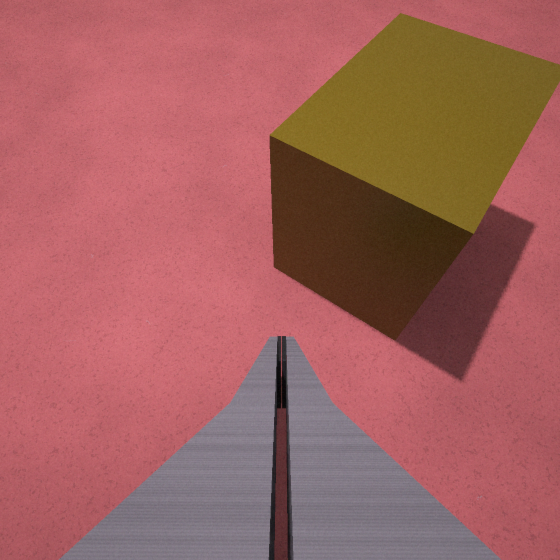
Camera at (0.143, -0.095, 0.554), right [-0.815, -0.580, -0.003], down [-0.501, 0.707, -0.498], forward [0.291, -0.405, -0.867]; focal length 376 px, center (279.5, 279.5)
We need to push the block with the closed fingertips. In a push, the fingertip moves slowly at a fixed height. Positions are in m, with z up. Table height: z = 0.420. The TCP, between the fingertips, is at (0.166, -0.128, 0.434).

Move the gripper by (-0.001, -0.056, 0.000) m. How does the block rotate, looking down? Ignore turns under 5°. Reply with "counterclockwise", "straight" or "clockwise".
straight

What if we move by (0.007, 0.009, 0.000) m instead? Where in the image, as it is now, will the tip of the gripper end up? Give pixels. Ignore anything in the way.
(246, 367)

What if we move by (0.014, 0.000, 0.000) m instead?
(247, 334)

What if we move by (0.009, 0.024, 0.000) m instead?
(214, 402)

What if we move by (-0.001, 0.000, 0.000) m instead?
(284, 359)

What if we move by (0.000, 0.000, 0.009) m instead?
(281, 348)

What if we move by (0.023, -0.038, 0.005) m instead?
(288, 240)
